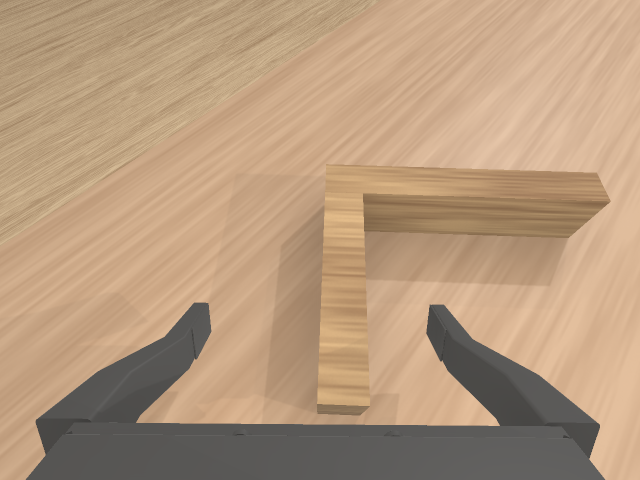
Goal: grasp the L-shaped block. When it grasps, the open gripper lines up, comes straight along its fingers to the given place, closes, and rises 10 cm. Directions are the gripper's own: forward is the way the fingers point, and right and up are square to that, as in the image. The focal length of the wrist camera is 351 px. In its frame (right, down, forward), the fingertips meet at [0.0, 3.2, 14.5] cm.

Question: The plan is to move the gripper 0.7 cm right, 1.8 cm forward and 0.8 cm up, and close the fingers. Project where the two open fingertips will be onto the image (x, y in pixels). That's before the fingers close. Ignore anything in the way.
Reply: [236, 280] and [433, 282]

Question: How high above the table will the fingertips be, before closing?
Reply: 2.2 cm

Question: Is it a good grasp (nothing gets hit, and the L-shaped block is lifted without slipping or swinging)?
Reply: Yes.
